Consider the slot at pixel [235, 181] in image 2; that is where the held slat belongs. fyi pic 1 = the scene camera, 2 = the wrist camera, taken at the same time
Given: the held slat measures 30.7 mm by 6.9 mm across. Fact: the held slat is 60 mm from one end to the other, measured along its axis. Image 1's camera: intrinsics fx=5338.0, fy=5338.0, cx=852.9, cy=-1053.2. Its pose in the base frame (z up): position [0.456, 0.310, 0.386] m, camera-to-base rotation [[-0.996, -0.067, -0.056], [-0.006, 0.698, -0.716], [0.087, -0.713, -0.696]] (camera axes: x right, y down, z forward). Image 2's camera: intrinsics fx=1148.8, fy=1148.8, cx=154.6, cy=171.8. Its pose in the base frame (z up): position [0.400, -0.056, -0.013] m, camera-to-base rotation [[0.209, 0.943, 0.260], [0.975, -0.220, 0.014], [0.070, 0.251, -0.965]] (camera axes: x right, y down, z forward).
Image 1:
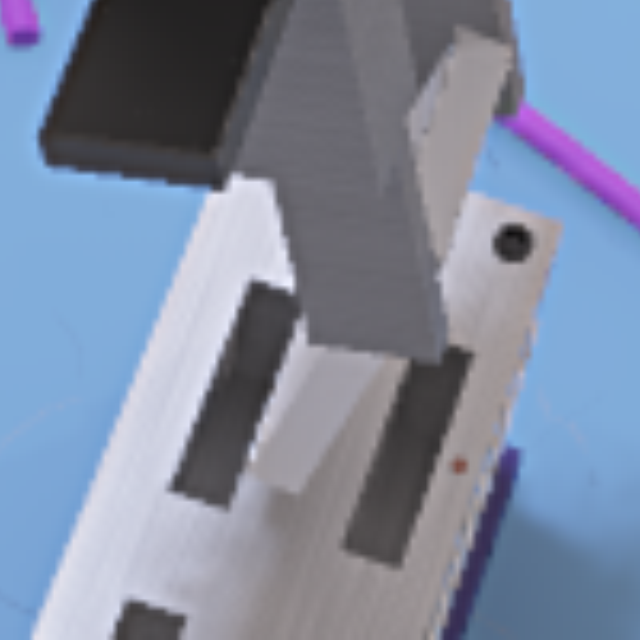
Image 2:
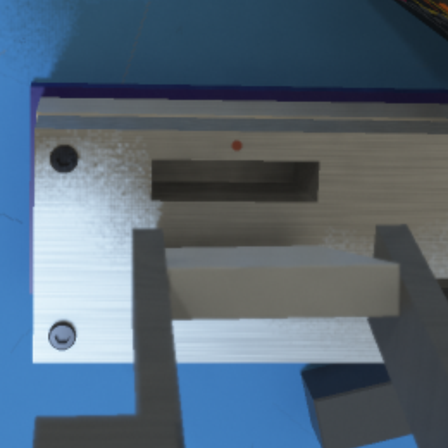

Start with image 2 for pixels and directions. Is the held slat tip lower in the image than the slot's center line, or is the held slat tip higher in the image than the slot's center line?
Lower
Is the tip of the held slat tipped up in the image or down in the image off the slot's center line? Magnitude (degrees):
10 deg down
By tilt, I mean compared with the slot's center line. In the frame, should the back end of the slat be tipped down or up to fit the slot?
down
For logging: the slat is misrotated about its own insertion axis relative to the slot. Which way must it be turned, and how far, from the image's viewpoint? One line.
clockwise 2 degrees
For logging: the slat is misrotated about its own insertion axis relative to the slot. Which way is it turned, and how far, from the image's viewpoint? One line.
counterclockwise 2 degrees
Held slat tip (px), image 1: [307, 380]
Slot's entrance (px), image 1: [408, 449]
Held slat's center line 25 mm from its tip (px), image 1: [365, 284]
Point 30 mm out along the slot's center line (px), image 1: [440, 329]
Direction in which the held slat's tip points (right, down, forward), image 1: [-0.36, 0.65, 0.67]
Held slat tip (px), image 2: [235, 265]
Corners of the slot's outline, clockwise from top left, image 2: [151, 159], [319, 161], [317, 202], [151, 201]
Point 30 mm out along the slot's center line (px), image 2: [261, 209]
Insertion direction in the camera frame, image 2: [-0.07, -0.15, 0.99]
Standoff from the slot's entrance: 7.2 mm
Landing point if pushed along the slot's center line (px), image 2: [230, 256]
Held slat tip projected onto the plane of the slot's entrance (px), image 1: [300, 408]
